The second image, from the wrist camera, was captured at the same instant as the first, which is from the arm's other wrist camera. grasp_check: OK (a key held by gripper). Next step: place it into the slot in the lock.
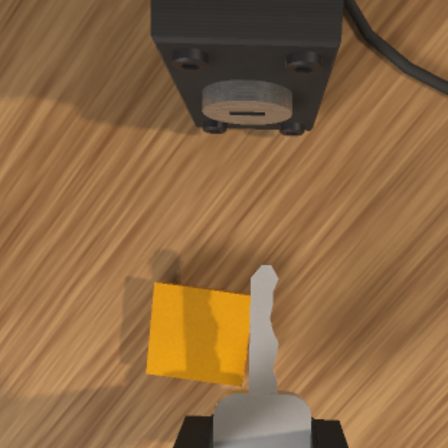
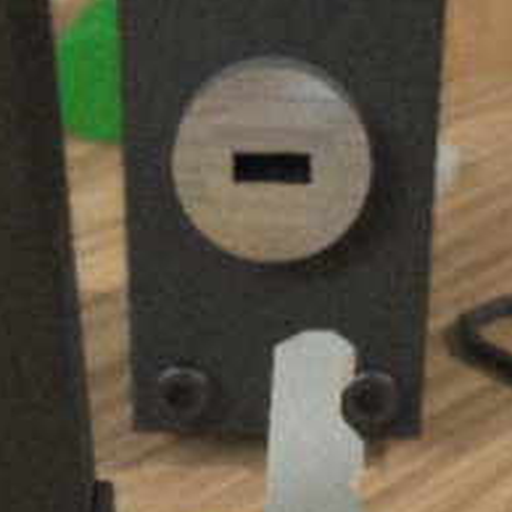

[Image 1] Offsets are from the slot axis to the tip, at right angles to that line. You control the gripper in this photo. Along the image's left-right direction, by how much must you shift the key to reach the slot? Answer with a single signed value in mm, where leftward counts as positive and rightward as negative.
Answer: +5.0 mm

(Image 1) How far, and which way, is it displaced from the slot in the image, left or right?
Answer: 5.0 mm right

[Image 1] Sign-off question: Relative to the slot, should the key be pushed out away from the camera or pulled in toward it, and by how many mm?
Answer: In toward the camera, 4.4 mm

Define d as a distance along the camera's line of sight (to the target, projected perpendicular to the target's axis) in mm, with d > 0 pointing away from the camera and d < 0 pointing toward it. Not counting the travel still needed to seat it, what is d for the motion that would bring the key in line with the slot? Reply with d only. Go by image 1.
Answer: -4.4

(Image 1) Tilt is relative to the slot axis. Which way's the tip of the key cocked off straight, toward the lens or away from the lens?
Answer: Toward

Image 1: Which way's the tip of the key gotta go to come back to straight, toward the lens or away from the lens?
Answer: Away
